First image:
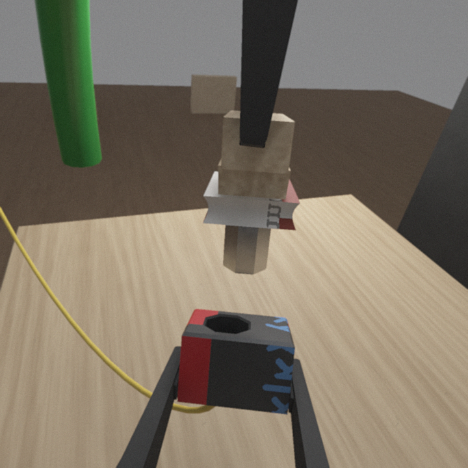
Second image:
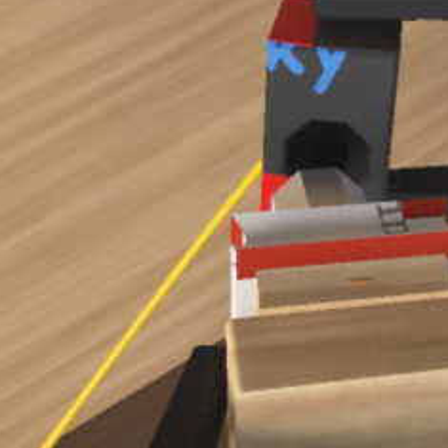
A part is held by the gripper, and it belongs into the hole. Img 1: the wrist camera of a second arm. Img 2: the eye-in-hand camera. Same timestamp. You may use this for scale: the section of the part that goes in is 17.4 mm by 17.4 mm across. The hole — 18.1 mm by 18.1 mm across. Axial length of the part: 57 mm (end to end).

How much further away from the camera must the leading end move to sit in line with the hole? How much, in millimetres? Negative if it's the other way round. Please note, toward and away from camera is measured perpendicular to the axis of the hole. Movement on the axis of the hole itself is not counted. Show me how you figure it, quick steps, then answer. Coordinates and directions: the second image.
The second image: leading end at [316, 205], hole at [327, 159]
The first image: leading end at [244, 263], hole at [227, 323]
Let g be the gap along the axis, d the offset away from the second image's camera, and s the offset to the right in the second image
s ≈ -0.5 mm
In the second image it looks 9.0 mm out along the axis: 0.51 g + 0.86 d = 9.0
In the first image it looks 23.9 mm out along the axis: 0.92 g + 0.05 d - 0.38 s = 23.9
Solving: g = 26.0 mm, d = -5.0 mm
Answer: 5.0
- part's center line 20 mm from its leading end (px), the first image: [248, 218]
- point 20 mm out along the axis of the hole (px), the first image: [231, 276]
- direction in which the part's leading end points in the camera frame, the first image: [-0.06, 0.92, 0.39]
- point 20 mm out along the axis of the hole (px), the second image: [317, 210]
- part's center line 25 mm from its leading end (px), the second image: [340, 287]
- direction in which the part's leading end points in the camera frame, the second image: [-0.21, -0.41, 0.89]
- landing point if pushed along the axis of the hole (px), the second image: [328, 140]
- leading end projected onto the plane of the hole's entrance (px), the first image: [239, 324]
